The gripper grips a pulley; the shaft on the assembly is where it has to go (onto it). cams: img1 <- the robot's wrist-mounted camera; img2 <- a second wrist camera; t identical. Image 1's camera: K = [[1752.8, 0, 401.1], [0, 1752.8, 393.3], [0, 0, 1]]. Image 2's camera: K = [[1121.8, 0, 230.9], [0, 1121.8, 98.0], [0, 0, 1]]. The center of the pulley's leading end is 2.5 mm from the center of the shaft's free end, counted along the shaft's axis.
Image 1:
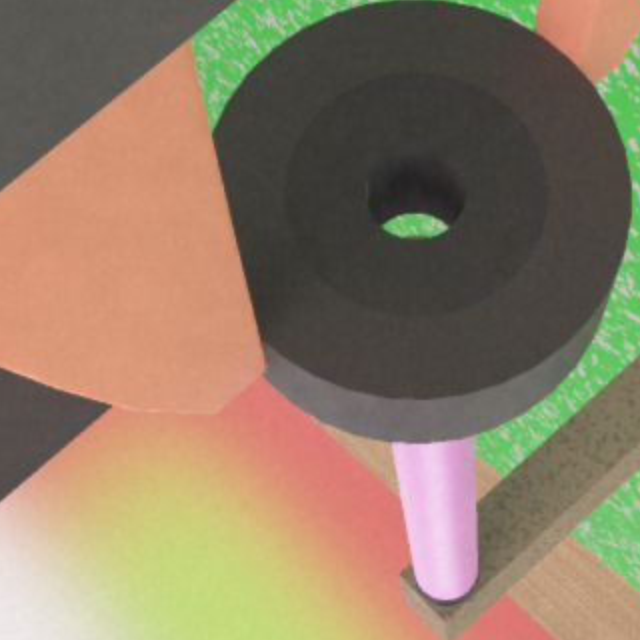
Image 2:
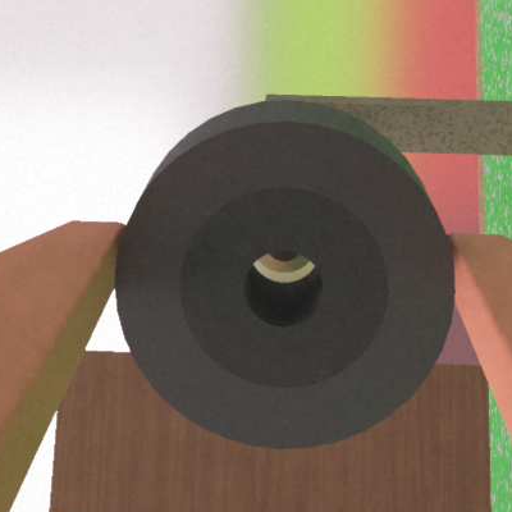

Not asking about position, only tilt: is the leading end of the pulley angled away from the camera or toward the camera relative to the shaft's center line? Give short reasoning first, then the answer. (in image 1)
If it were straight, the pulley would be seen about 24° from end-on
It's seen about 21° from end-on
Its tail end leans 24 - 21 = 3° toward the camera, so its leading end points away from the camera
So: away
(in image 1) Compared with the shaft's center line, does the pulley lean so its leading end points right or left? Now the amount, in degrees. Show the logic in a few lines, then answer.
Leading end at (415, 255)
10 mm back along its center line: (415, 215)
If it were straight, that would be at (410, 210)
The difference has a component of 4.7 px right
At about 11.38 px/mm, that's 4.7 / 11.38 = 0.4 mm
Its tail end leans asin(0.4 / 10) = 2° that way, so its leading end points left
So: left, 2°
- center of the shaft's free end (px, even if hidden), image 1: (415, 266)
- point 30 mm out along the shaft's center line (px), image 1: (400, 116)
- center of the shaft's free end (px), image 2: (284, 243)
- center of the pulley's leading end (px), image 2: (284, 248)
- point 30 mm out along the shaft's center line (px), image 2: (282, 311)
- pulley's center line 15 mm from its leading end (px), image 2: (283, 288)
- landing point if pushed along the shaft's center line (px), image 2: (284, 244)
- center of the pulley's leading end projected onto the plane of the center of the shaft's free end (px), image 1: (416, 266)
